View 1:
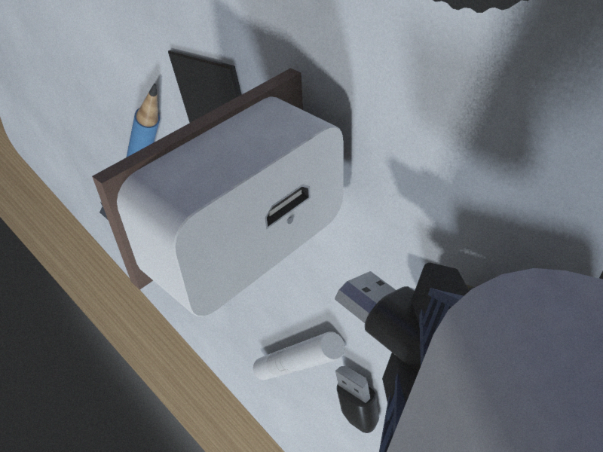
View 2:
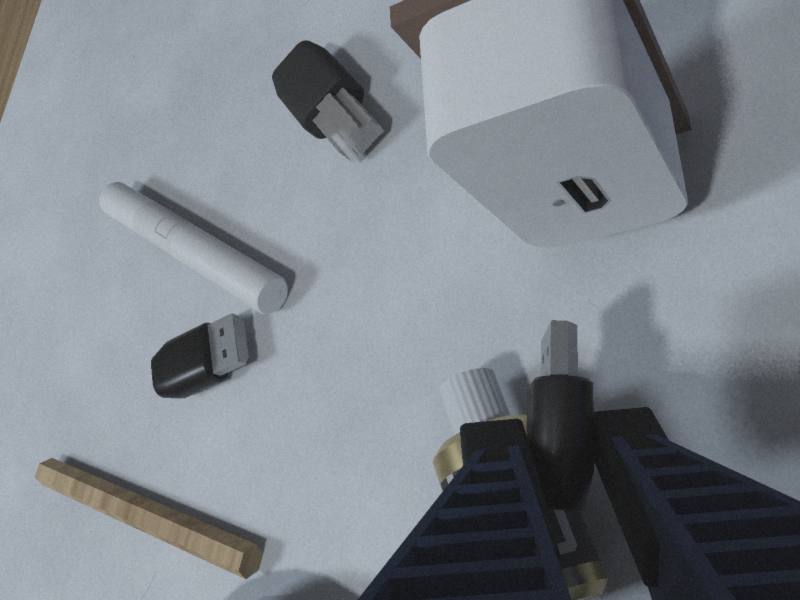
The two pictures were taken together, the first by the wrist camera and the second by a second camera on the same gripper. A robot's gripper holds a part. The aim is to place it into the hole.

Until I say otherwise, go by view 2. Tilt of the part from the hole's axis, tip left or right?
Right
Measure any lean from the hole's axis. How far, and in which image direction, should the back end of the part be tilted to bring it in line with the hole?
7° to the right
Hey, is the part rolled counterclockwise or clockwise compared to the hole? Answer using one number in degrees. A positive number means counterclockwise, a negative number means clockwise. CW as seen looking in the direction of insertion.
-27
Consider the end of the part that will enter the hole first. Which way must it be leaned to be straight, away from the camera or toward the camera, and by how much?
Away from the camera, 2°
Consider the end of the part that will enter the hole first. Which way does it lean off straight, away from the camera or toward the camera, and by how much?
Toward the camera, 2°
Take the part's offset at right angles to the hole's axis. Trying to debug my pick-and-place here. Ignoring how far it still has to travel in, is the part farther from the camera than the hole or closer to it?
Closer
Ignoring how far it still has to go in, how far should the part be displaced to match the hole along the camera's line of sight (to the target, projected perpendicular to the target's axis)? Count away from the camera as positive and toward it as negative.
+2.3 mm
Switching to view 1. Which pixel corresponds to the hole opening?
[288, 204]
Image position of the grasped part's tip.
[354, 283]
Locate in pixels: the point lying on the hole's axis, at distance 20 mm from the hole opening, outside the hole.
[350, 242]
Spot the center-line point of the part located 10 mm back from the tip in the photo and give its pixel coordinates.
[389, 309]
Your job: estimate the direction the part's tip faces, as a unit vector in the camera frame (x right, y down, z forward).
[-0.72, -0.54, 0.45]
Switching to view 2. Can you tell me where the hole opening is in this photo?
[586, 194]
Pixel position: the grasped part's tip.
[559, 330]
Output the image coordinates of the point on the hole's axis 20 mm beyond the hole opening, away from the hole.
[601, 300]
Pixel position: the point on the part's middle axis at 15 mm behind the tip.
[559, 420]
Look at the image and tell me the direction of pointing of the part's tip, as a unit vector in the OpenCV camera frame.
[0.06, -0.96, 0.27]
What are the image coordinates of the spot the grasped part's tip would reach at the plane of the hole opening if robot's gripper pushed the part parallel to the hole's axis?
[543, 194]
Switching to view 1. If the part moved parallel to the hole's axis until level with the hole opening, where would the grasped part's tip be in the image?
[277, 232]
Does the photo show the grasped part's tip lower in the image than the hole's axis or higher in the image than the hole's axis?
Lower
